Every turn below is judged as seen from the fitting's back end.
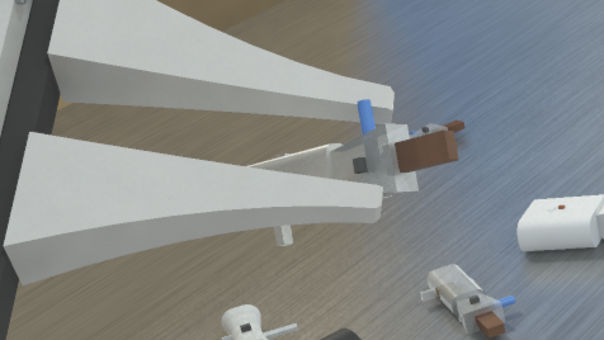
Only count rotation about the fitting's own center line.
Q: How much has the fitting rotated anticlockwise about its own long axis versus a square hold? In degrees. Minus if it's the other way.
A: -25.2
